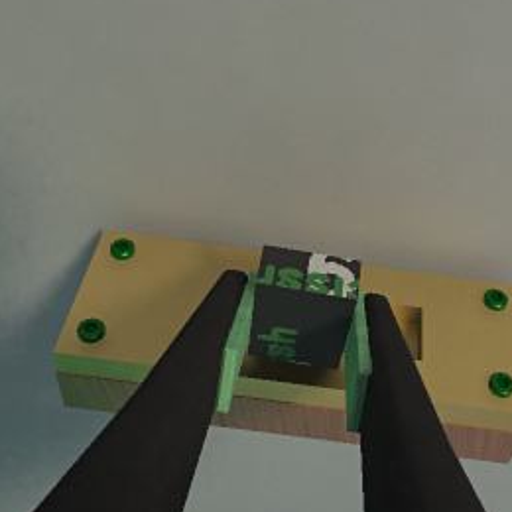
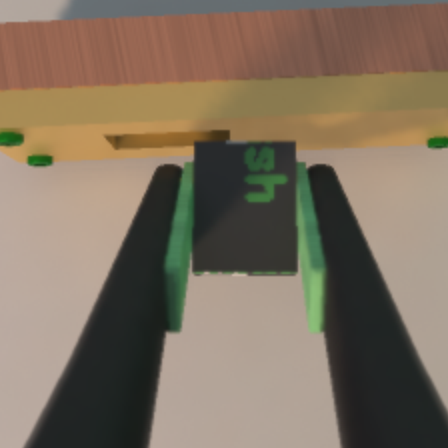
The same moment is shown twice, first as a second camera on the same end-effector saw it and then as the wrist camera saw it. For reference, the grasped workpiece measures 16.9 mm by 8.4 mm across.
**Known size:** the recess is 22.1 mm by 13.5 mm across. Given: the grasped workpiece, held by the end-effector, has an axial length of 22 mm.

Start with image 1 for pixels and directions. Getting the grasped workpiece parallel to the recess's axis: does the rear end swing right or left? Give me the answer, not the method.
left
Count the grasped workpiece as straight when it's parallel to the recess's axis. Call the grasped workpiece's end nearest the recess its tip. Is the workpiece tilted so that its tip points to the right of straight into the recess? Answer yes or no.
no
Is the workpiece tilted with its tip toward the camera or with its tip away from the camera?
It's tilted 2° with its tip away from the camera.
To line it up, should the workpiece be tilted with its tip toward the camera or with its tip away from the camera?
Tilt it 2° with its tip toward the camera.
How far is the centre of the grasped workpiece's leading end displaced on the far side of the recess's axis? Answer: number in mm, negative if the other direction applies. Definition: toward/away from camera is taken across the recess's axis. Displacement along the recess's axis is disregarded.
-10
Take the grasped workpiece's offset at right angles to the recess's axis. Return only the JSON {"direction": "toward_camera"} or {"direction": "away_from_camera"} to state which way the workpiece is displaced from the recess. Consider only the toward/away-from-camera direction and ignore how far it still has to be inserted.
{"direction": "toward_camera"}
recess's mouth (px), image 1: (367, 326)
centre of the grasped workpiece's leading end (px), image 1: (295, 343)
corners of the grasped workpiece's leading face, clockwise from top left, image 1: (254, 318), (342, 333), (338, 369), (247, 355)
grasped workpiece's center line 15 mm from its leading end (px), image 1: (305, 295)
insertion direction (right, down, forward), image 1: [-0.11, 0.68, 0.72]
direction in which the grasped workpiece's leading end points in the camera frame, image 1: [-0.15, 0.65, 0.75]
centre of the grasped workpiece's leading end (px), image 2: (245, 146)
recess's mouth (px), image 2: (169, 140)
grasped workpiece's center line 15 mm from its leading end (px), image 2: (245, 234)
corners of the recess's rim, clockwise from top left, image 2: (102, 135), (229, 129), (230, 144), (115, 149)
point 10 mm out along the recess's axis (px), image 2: (171, 194)
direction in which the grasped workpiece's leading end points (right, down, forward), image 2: [0.00, -0.97, 0.23]
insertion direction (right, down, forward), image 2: [-0.05, -0.98, 0.19]
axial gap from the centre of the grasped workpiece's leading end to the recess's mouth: 4 mm
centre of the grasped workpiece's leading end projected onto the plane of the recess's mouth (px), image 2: (244, 125)
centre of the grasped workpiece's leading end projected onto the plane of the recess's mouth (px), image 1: (294, 355)
